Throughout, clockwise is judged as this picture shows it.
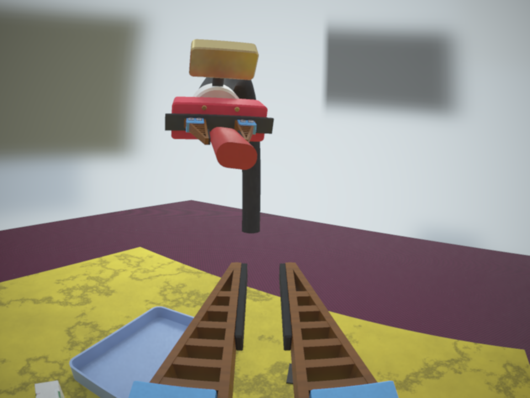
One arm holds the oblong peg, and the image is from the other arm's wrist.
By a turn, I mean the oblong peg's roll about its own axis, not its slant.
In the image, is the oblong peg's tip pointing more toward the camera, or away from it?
Toward
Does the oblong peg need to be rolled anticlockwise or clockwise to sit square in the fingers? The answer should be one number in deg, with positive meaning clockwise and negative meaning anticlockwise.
-5
